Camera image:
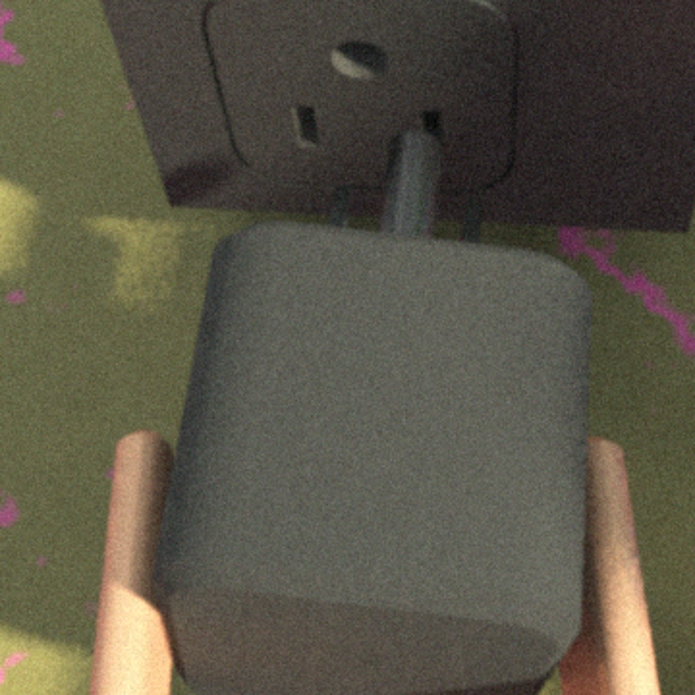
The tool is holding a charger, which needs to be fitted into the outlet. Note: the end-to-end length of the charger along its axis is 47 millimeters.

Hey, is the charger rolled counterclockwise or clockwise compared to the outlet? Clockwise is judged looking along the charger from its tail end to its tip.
clockwise
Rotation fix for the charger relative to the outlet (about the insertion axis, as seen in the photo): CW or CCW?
CCW
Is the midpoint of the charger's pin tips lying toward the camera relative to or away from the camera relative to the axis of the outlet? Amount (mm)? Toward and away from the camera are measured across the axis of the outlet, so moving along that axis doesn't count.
toward, 1.0 mm
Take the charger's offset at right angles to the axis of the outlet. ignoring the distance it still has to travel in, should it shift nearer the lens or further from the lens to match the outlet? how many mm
further from the lens, 1.0 mm
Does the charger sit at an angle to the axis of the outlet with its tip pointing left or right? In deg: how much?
0°
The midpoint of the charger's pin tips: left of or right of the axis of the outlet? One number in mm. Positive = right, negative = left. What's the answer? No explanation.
+5.3
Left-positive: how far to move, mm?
5.3 mm
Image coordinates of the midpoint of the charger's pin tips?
(410, 178)
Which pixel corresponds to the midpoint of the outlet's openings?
(364, 98)
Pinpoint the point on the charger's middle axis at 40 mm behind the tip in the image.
(364, 587)
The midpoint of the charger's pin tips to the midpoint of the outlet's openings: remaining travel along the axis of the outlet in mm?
9.4 mm
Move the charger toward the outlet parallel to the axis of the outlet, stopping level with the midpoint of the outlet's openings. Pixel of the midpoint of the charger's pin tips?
(419, 98)
